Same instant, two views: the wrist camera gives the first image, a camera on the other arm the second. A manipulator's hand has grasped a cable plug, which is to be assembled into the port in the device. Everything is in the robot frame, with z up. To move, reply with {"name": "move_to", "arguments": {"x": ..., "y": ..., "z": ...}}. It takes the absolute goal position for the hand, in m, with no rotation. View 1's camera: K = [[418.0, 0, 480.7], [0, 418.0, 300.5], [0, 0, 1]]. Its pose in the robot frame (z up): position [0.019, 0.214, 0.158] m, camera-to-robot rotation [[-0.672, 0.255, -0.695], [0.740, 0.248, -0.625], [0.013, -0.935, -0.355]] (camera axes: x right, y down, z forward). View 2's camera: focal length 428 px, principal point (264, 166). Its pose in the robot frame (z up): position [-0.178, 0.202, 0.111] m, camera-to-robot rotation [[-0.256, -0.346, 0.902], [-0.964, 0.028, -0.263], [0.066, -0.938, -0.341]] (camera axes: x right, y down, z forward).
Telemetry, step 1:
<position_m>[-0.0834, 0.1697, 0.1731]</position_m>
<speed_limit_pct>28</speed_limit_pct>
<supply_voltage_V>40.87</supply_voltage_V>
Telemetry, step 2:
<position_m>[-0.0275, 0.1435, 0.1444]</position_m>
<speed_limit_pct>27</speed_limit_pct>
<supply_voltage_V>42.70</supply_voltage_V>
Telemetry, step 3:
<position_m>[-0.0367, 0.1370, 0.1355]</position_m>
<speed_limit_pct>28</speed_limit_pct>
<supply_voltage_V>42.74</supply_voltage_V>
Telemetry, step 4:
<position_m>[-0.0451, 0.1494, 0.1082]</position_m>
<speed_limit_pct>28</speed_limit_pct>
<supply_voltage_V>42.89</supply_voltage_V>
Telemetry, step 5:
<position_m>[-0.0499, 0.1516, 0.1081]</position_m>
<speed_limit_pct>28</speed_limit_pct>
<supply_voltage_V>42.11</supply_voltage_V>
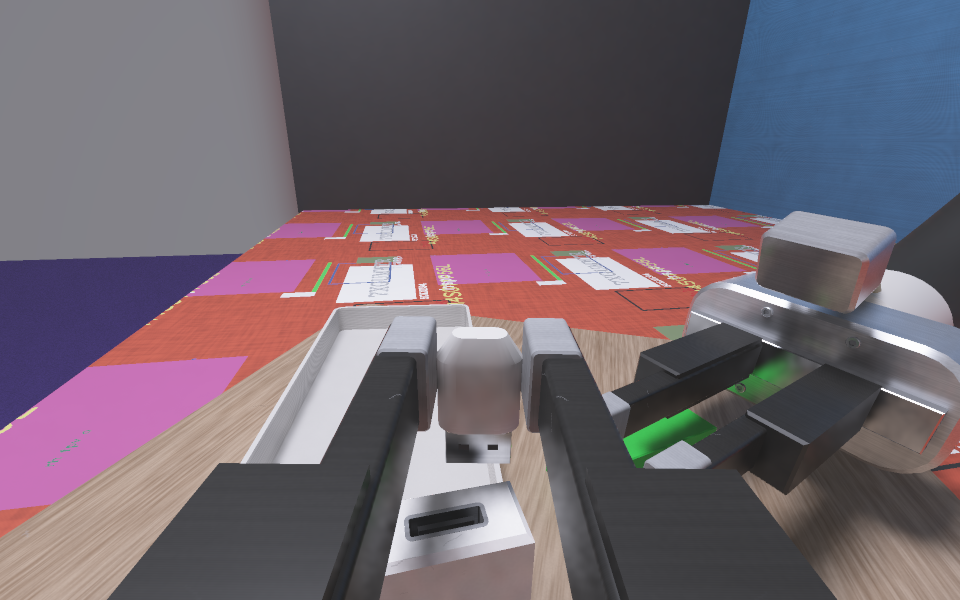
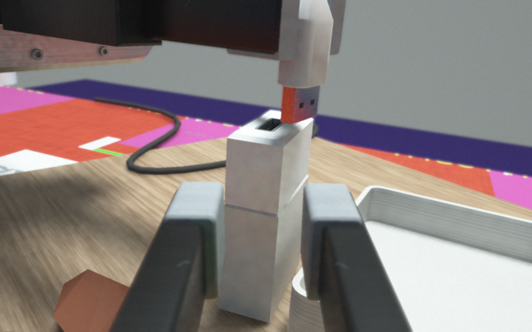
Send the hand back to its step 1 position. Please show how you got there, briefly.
Now at [-0.0499, 0.1516, 0.1081]
Move by [-0.0335, 0.0181, 0.0650]
x: -0.0499 - 0.0335 = -0.0834
y: 0.1516 + 0.0181 = 0.1697
z: 0.1081 + 0.0650 = 0.1731
Answer: {"name": "move_to", "arguments": {"x": -0.0834, "y": 0.1697, "z": 0.1731}}

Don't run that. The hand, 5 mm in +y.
{"name": "move_to", "arguments": {"x": -0.0499, "y": 0.1566, "z": 0.1081}}
